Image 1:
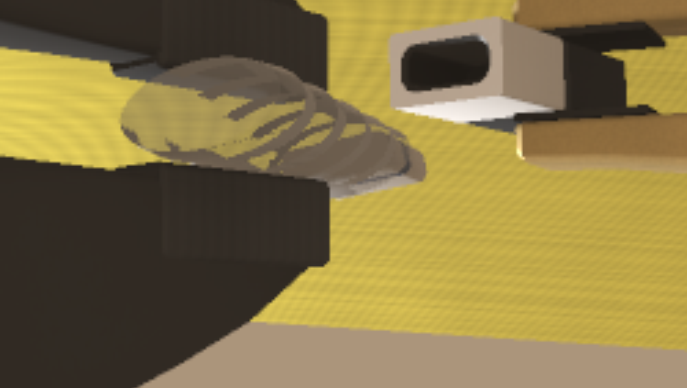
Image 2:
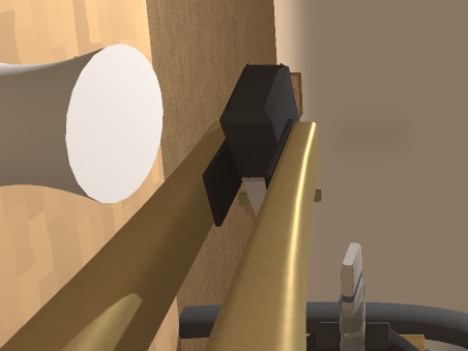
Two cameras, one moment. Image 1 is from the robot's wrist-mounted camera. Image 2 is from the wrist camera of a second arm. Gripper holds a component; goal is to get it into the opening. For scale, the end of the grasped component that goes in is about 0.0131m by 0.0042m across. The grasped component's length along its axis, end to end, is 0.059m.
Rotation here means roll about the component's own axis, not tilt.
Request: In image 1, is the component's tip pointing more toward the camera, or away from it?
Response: Away
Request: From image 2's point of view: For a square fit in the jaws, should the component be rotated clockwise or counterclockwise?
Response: Counterclockwise
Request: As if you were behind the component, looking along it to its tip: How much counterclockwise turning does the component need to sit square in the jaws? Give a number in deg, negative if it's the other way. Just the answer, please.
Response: -9.5
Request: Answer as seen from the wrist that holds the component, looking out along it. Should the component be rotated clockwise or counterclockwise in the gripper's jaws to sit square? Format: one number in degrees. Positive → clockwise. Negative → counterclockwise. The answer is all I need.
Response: 9.5
